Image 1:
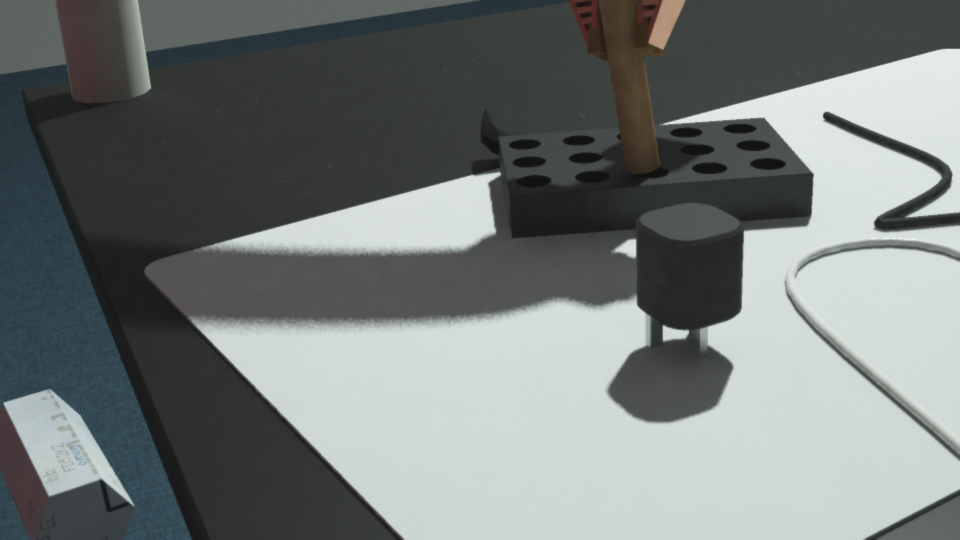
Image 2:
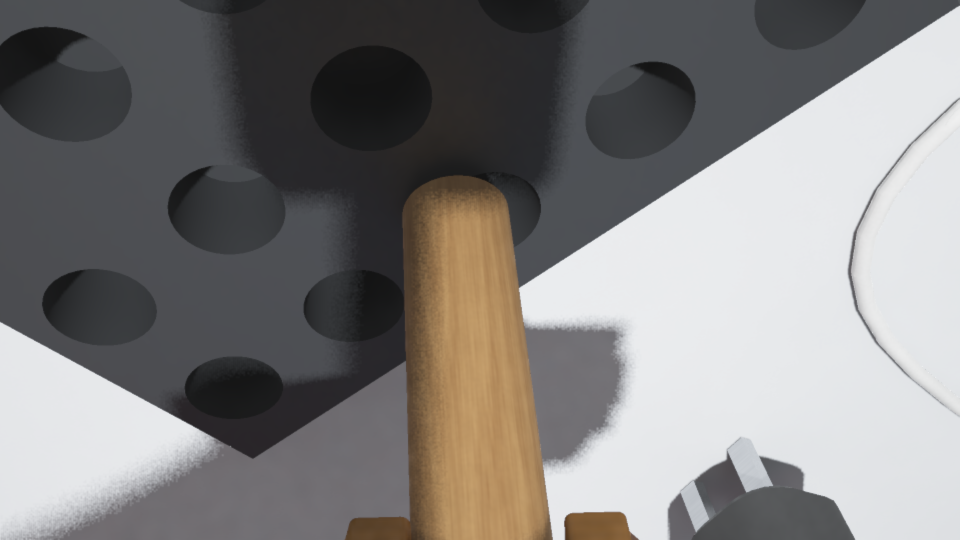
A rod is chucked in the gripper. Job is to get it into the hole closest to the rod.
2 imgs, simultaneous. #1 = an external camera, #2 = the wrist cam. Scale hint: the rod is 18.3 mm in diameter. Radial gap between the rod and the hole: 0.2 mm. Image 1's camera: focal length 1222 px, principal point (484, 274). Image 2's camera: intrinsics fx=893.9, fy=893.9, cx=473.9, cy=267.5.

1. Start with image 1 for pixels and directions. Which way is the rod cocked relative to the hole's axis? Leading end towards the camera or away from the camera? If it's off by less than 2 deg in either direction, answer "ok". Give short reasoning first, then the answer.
Leading end at (642, 167)
50 mm back along its center line: (629, 79)
If it were straight, that would be at (642, 76)
The difference has a component of 1.5 px towards the camera
At about 0.52 px/mm, that's 1.5 / 0.52 = 2.9 mm
Its back end leans asin(2.9 / 50) = 3° that way, so its leading end points away from the camera
=> Away
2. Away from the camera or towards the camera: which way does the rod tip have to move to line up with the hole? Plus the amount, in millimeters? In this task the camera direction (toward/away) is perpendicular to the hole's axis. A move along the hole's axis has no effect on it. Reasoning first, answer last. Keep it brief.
Image 1: leading end at (642, 167), hole at (651, 172)
Image 2: leading end at (455, 214), hole at (488, 215)
Let g be the gap along the axis, d the offset away from image 1's camera, and s the offset to the right in image 1
s ≈ -4.5 mm
In image 1 it looks 3.0 mm out along the axis: 0.94 g + 0.34 d = 3.0
In image 2 it looks -1.7 mm out along the axis: 0.65 g - 0.74 d - 0.19 s = -1.7
Solving: g = 1.5 mm, d = 4.7 mm
=> 4.7 mm towards
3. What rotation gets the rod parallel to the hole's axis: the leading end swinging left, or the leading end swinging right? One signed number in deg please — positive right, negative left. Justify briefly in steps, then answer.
Leading end at (642, 167)
50 mm back along its center line: (629, 79)
If it were straight, that would be at (642, 76)
The difference has a component of 12.7 px left
At about 1.93 px/mm, that's 12.7 / 1.93 = 6.6 mm
Its back end leans asin(6.6 / 50) = 8° that way, so its leading end points right
=> -8
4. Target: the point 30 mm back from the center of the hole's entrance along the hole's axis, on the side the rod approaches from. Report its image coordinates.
(650, 118)
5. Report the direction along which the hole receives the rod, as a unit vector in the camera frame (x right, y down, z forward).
[0.06, 0.91, 0.41]
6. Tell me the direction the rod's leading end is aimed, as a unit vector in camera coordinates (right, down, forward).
[0.20, 0.88, 0.44]
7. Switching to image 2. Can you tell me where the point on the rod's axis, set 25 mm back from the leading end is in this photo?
(464, 329)
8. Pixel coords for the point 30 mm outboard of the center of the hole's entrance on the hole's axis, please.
(523, 338)
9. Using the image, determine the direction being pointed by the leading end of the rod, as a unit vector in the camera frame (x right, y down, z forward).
[-0.07, -0.75, 0.66]
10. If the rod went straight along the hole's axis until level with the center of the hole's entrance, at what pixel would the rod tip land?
(454, 209)
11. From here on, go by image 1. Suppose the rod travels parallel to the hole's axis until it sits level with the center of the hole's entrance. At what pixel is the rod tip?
(642, 169)
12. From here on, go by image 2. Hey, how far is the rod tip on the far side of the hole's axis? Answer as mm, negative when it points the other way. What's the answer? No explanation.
-3.3
